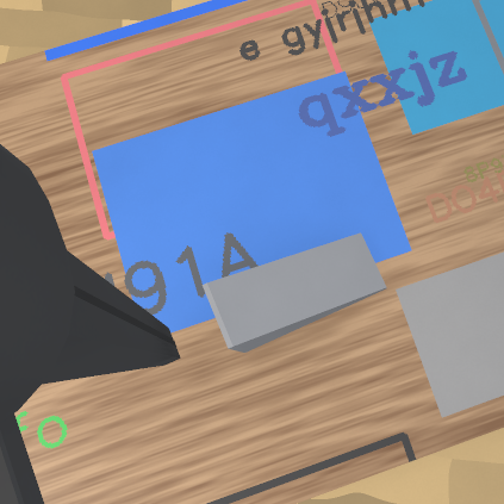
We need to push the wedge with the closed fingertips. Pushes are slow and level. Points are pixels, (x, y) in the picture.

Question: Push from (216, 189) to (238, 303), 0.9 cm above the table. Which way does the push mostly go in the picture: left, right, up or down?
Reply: down

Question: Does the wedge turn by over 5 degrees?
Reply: Yes
